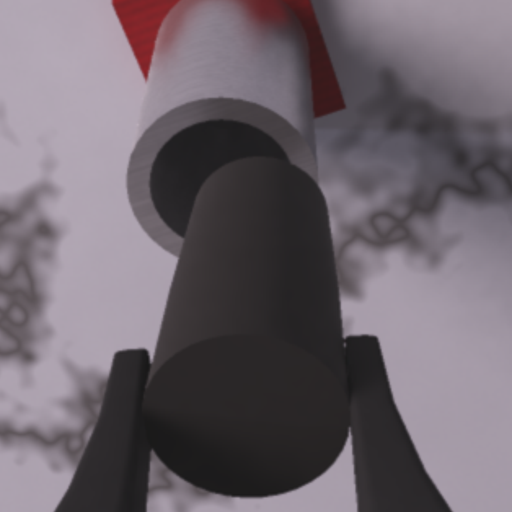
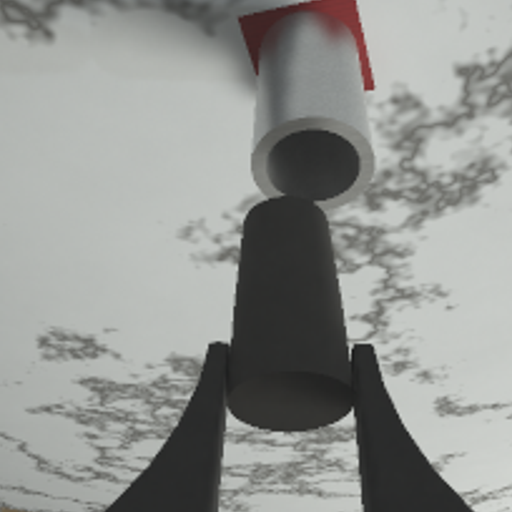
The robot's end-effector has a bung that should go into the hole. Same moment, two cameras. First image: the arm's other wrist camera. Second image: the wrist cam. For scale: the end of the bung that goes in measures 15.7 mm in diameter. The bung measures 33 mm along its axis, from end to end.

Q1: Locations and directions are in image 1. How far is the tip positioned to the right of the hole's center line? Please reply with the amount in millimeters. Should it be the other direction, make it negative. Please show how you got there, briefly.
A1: Tip at (260, 217), hole at (222, 186)
Gap along the axis ≈ 12.3 mm
Pushed straight in, it lands at (261, 163)
Its miss has a component of 37.9 px right
Scale that way ≈ 8.91 px/mm
Offset = 37.9 / 8.91 = 4.3 mm
Answer: 4.3
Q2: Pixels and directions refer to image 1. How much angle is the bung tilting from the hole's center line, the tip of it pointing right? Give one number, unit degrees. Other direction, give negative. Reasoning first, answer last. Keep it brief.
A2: Tip at (260, 217)
30 mm back along its center line: (247, 398)
If it were straight, that would be at (258, 398)
The difference has a component of 10.9 px left
At about 12.3 px/mm, that's 10.9 / 12.3 = 0.9 mm
Its rear end leans asin(0.9 / 30) = 2° that way, so its tip points right
Answer: 2
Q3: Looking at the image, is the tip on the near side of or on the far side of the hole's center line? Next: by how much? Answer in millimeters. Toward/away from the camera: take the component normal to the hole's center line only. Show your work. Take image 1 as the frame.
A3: Image 1: tip at (260, 217), hole at (222, 186)
Image 2: tip at (285, 227), hole at (313, 167)
Let g be the gap along the axis, d the offset away from image 1's camera, and s the offset to the right in image 1
s ≈ 4.3 mm
In image 1 it looks 2.9 mm out along the axis: 0.47 g + 0.88 d - 0.03 s = 2.9
In image 2 it looks 9.6 mm out along the axis: 0.65 g - 0.75 d - 0.15 s = 9.6
Solving: g = 12.2 mm, d = -3.1 mm
Answer: Near side, 3.1 mm
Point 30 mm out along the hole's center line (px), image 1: (211, 339)
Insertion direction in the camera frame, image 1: [0.02, -0.53, 0.85]
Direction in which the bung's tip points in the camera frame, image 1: [0.05, -0.53, 0.85]
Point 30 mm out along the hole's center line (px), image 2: (317, 303)
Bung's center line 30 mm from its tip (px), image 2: (290, 386)
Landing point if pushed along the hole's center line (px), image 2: (286, 177)
